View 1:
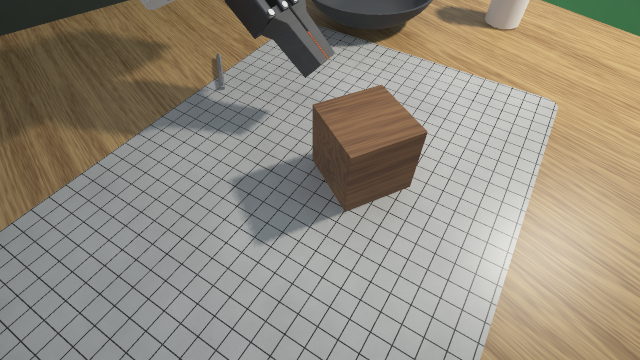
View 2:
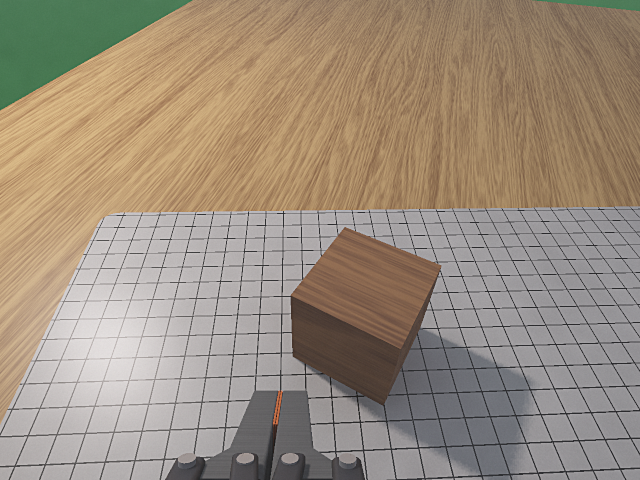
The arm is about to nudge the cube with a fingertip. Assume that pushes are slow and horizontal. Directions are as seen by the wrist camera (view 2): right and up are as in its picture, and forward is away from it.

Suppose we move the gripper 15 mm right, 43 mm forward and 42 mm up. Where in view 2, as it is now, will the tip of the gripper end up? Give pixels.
[319, 294]

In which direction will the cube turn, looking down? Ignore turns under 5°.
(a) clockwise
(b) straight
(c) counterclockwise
a
